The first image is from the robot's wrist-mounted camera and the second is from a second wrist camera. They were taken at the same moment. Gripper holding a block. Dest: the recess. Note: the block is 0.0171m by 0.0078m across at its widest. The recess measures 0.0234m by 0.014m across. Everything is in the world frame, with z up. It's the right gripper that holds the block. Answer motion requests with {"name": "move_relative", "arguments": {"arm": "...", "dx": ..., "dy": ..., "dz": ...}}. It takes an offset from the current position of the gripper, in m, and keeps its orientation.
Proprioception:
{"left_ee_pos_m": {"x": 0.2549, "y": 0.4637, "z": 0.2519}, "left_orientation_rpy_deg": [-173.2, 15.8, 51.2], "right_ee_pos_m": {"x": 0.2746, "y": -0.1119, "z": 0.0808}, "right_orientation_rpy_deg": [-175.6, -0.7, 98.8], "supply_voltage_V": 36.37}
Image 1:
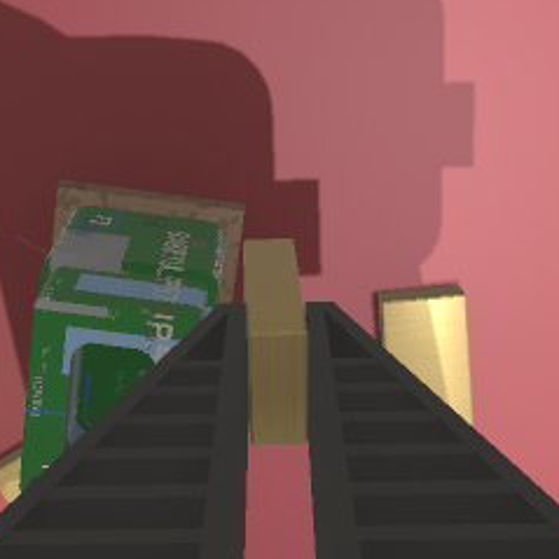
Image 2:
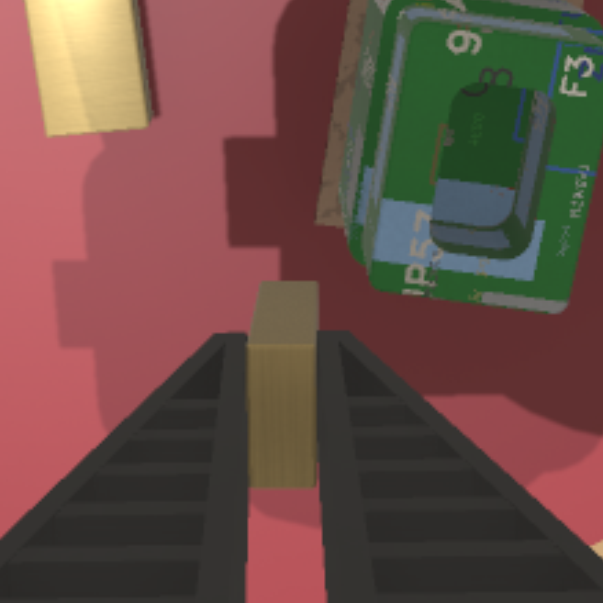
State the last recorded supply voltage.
36.37 V
